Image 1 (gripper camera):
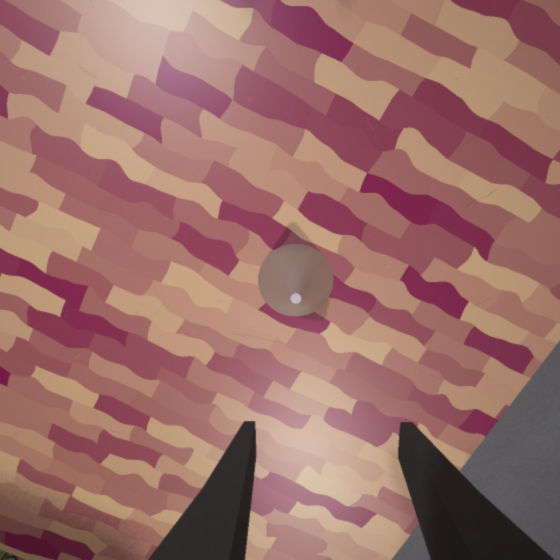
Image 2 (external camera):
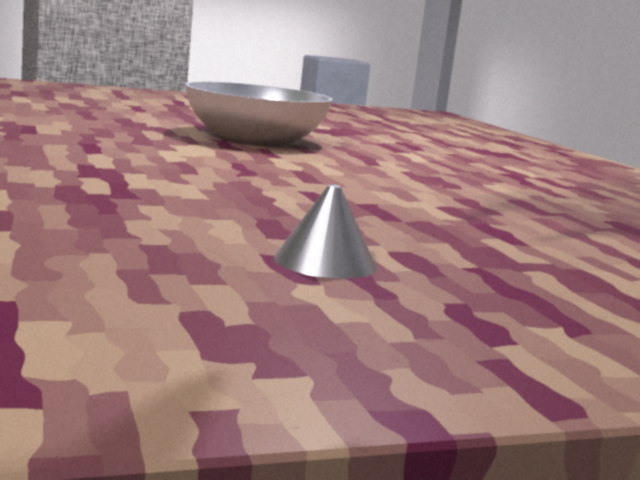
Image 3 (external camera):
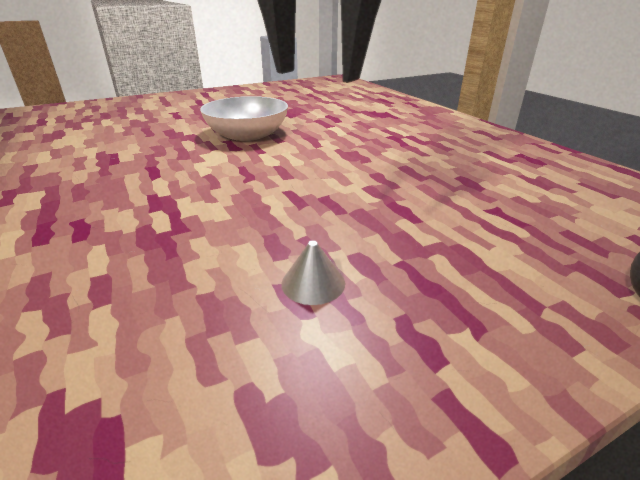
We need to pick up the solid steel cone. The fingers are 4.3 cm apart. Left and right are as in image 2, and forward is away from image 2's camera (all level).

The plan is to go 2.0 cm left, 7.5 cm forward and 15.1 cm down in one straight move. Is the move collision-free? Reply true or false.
true
